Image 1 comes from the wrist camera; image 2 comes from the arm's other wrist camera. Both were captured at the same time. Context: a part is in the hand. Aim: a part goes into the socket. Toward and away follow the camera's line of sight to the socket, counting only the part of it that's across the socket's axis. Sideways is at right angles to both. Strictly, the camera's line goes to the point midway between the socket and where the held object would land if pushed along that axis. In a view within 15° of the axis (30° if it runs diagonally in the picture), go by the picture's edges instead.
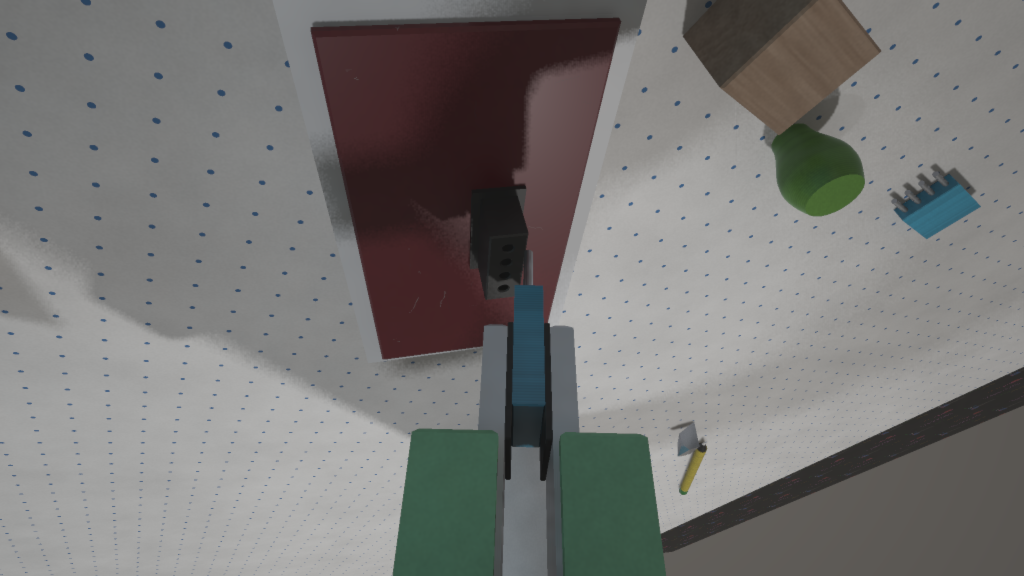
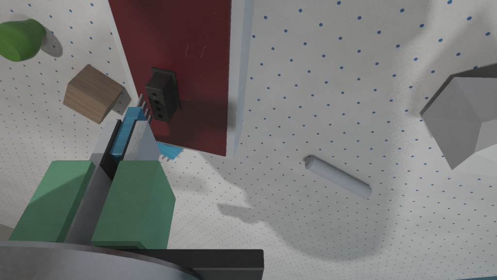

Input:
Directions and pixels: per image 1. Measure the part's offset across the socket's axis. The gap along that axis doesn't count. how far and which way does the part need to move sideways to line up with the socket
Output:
5 mm left
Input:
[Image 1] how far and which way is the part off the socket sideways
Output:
5 mm right
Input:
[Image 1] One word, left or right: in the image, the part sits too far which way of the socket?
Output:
right
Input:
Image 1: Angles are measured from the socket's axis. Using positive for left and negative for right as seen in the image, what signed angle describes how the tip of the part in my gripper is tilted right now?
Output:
-12°
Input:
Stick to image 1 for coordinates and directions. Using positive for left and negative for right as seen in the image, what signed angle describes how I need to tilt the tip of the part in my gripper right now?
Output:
12°
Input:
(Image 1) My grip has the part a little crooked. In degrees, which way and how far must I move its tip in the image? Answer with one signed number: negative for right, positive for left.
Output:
12°
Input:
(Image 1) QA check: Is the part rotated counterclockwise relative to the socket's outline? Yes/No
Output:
Yes
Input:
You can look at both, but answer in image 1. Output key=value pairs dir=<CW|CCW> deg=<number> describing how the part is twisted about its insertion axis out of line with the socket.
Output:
dir=CCW deg=4
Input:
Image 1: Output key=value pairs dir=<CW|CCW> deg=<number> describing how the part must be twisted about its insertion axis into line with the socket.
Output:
dir=CW deg=4
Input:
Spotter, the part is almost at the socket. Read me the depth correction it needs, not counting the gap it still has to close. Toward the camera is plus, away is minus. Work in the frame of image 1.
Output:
+1 mm
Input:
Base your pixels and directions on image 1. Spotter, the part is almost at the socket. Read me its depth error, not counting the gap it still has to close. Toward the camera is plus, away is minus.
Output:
-1 mm
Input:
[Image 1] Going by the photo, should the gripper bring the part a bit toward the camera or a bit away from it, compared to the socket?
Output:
A bit toward the camera, 1 mm.
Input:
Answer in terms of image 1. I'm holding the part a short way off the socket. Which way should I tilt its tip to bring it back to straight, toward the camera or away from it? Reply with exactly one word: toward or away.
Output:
toward
